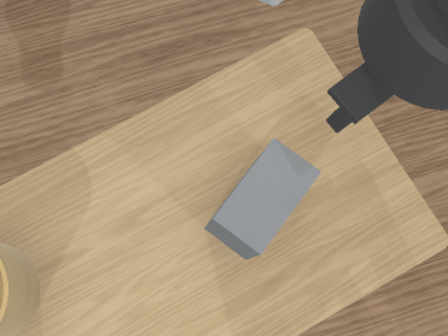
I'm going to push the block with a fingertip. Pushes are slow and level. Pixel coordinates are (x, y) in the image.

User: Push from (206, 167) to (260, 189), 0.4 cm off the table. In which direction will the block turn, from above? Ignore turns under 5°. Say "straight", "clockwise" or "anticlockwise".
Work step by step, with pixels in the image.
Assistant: In the image, it goes mostly right.
The center of mass is at (259, 201). Projected to the push's height, it's at (252, 207).
The push's line passes above the center of mass.
Pushing right, above the center of mass, turns it clockwise.
Answer: clockwise
